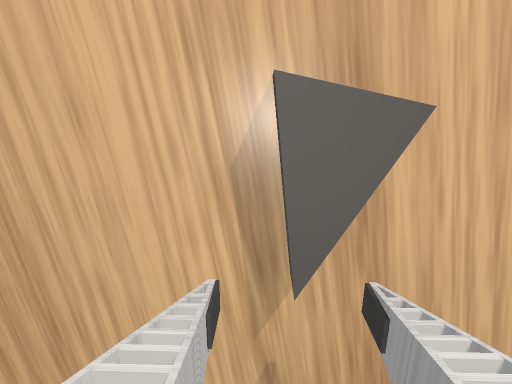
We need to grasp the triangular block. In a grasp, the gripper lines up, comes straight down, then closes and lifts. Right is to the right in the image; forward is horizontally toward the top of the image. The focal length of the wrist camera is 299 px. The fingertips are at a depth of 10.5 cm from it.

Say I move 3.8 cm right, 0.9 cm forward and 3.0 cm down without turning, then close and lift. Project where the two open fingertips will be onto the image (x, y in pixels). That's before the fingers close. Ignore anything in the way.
[315, 236] and [430, 238]

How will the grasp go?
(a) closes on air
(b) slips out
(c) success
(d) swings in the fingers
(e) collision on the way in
e

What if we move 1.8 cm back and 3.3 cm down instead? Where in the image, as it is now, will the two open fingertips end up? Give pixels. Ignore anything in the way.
[231, 284] and [336, 286]

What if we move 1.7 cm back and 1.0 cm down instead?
[224, 315] and [351, 318]

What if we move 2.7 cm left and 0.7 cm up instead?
[135, 305] and [286, 308]

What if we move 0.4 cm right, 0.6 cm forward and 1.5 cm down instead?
[233, 258] and [361, 260]
